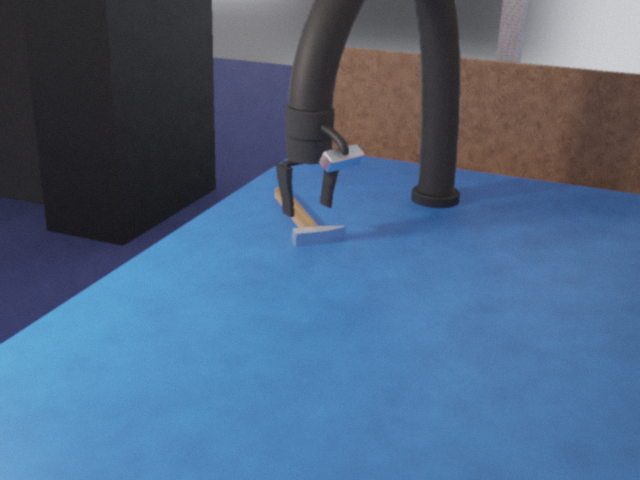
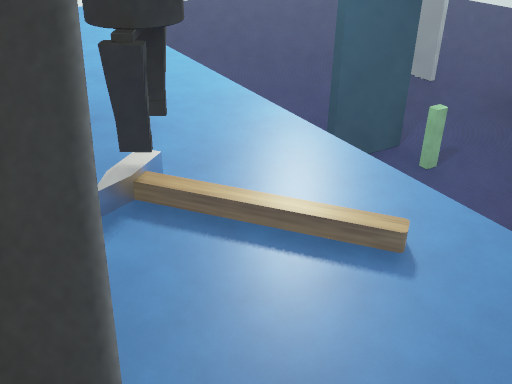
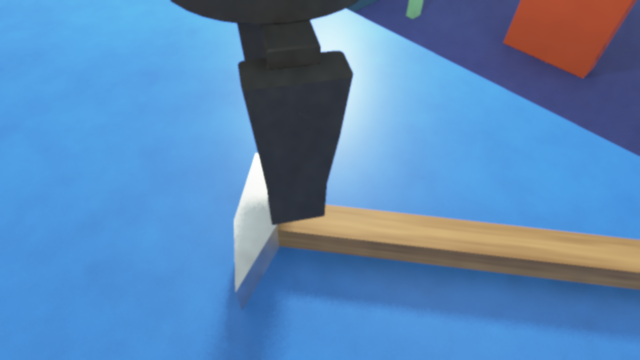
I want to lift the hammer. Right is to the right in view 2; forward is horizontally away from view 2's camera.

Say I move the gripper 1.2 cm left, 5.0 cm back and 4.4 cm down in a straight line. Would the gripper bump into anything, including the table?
Yes.
